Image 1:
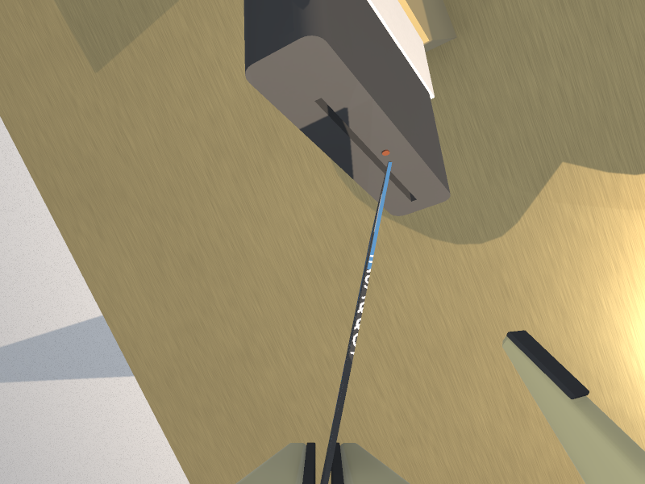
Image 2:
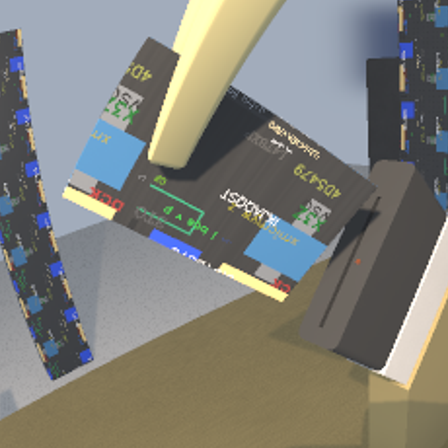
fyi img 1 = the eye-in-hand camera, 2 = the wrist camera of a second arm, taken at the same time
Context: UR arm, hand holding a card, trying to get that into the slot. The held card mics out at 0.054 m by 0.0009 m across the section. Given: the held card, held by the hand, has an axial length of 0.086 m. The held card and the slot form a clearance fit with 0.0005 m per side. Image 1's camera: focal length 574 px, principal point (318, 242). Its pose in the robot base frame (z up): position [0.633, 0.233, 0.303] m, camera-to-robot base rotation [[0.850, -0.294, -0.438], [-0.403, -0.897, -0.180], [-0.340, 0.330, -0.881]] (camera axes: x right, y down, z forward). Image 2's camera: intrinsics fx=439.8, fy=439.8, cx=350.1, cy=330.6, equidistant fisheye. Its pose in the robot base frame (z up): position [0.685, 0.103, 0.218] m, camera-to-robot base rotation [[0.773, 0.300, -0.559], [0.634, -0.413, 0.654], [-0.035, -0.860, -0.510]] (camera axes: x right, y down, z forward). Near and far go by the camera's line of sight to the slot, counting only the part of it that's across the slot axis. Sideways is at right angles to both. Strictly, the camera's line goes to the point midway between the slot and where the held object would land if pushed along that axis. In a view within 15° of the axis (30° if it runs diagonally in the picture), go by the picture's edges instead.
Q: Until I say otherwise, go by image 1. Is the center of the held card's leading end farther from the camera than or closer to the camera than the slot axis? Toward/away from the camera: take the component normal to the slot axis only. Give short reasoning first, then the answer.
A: Image 1: tip at (379, 206), slot at (372, 157)
Image 2: tip at (327, 246), slot at (350, 259)
Let g be the gap along the axis, d the offset away from image 1's camera, and s the offset to the right in image 1
s ≈ -0.2 mm
In image 1 it looks 12.5 mm out along the axis: 0.82 g + 0.57 d = 12.5
In image 2 it looks 1.6 mm across the axis (down is positive): 1.0 d + 0.05 s = 1.6
Solving: g = 14.1 mm, d = 1.6 mm
Answer: Farther

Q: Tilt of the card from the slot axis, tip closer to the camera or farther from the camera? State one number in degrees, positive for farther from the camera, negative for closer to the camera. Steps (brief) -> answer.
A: If it were straight, the card would be seen about 60° from end-on
It's seen about 69° from end-on
Its back end leans 69 - 60 = 9° farther from the camera, so its tip points closer to the camera
Answer: -9

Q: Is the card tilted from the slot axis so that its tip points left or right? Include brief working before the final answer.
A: Tip at (379, 206)
50 mm back along its center line: (338, 407)
If it were straight, that would be at (407, 408)
The difference has a component of 69.7 px left
At about 4.53 px/mm, that's 69.7 / 4.53 = 15.4 mm
Its back end leans asin(15.4 / 50) = 18° that way, so its tip points right
Answer: Right

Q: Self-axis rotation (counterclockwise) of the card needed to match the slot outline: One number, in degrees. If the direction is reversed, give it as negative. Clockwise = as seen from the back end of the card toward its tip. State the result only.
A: +31
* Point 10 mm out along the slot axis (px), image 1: (377, 189)
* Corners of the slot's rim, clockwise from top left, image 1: (315, 102), (322, 99), (416, 198), (410, 200)
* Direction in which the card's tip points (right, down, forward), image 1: [0.21, -0.94, 0.28]
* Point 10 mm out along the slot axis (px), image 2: (336, 248)
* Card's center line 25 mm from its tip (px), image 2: (268, 212)
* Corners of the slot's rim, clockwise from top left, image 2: (376, 197), (380, 198), (322, 326), (319, 325)
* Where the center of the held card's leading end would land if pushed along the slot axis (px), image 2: (347, 262)
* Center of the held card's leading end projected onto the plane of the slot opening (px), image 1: (372, 160)

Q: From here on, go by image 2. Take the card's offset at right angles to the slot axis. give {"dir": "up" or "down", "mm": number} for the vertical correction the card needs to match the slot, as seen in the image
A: {"dir": "up", "mm": 1.5}

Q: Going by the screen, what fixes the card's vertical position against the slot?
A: Bring it higher
